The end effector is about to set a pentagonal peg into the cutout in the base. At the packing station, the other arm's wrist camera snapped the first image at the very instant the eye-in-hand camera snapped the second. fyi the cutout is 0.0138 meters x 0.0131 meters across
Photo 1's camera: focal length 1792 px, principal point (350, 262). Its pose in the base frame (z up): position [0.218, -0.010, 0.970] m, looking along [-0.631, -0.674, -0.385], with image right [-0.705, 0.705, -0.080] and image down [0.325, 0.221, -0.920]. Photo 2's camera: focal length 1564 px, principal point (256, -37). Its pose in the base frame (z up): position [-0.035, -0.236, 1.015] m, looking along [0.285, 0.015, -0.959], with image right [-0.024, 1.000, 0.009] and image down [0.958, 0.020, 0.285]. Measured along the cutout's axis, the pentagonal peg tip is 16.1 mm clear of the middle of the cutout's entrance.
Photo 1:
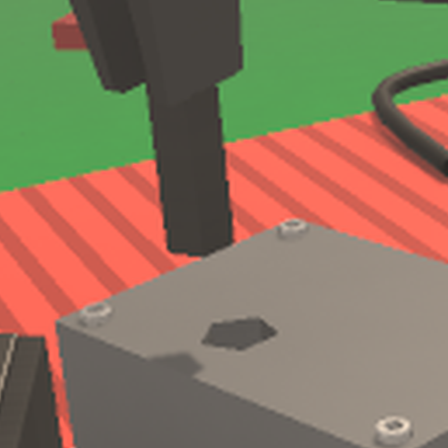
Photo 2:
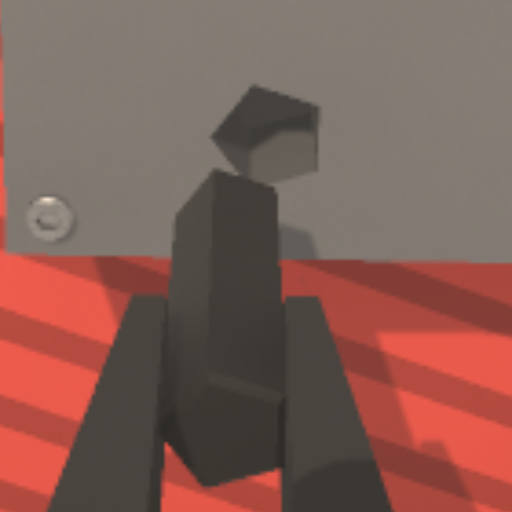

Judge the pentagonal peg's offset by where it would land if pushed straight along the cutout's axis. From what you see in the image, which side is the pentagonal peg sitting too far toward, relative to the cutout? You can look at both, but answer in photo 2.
The left

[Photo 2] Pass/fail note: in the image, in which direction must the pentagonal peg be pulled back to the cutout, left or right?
Right

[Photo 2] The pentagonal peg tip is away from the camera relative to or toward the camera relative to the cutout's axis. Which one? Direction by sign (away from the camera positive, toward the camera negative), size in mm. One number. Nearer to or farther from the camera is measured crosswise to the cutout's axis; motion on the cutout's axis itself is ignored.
2

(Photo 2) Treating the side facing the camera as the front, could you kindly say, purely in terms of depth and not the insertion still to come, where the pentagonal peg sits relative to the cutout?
Behind it
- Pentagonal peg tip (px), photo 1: (200, 246)
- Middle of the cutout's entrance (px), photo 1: (238, 333)
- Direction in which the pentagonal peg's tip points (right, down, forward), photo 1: [0.08, 0.92, 0.38]
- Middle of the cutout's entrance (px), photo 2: (270, 138)
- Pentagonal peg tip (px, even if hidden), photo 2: (230, 214)
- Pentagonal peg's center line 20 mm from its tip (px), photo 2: (229, 302)
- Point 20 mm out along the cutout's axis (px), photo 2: (273, 210)
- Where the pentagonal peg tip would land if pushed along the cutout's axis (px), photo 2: (231, 155)
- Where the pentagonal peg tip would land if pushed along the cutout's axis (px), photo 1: (211, 331)
